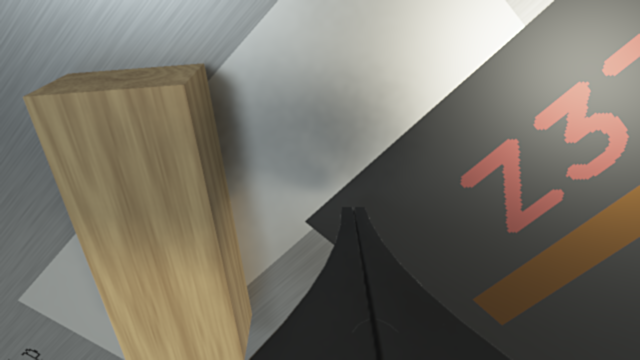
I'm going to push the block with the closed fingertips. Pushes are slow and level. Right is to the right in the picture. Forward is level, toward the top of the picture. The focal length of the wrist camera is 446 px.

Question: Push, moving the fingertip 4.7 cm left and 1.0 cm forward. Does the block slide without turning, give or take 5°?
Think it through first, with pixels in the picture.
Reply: The push goes from (352, 214) to (160, 182).
In the picture, it goes mostly left.
The center of mass is at (163, 230). Projected to the push's height, it's at (160, 235).
The push's line passes above the center of mass.
Pushing left, above the center of mass, turns it counterclockwise.
Answer: No.

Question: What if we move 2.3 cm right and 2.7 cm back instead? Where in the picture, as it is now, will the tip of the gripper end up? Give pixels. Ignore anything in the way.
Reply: (429, 293)
